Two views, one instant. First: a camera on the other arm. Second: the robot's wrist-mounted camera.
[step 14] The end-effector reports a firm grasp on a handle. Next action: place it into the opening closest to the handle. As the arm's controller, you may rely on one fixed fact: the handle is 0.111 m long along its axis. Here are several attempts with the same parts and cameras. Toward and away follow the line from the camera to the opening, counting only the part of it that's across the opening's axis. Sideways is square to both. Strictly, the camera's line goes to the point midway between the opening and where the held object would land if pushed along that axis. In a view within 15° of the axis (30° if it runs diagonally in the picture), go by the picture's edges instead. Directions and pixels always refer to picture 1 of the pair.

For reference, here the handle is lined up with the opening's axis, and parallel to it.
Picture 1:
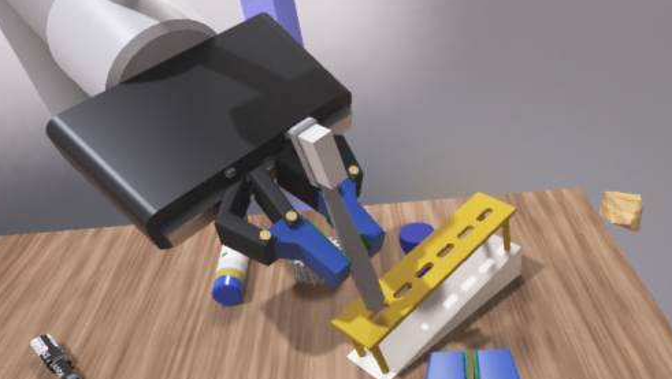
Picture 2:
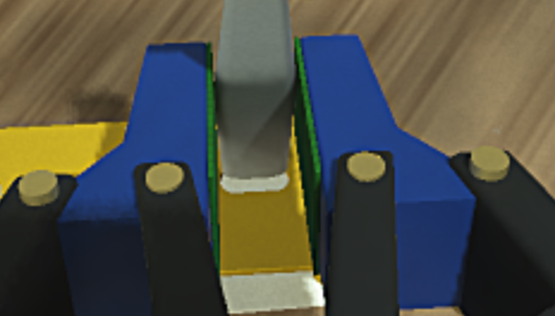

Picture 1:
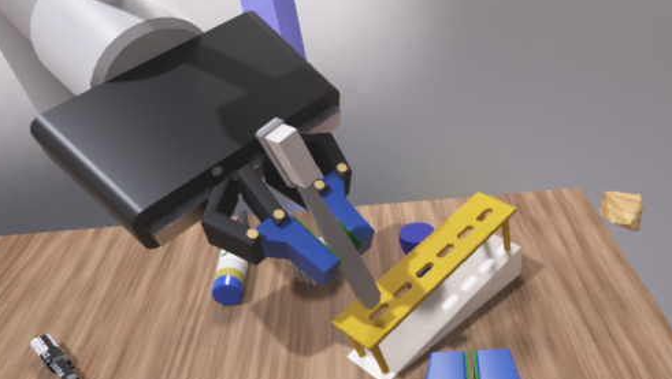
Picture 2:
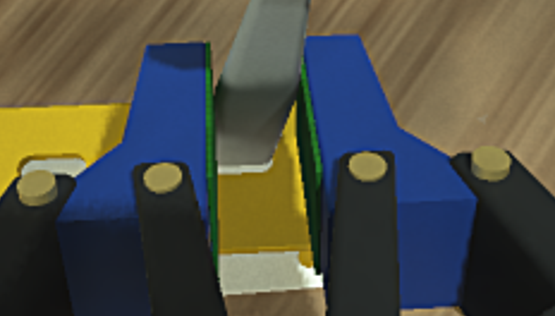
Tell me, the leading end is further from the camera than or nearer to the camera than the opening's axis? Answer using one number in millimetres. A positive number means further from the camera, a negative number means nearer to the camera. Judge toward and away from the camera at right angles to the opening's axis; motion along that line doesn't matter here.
1
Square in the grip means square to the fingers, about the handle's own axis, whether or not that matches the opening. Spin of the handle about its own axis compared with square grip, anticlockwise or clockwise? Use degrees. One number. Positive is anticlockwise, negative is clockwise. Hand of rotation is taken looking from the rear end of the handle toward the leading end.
0
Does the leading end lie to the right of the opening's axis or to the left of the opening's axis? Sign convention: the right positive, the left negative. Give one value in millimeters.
-1
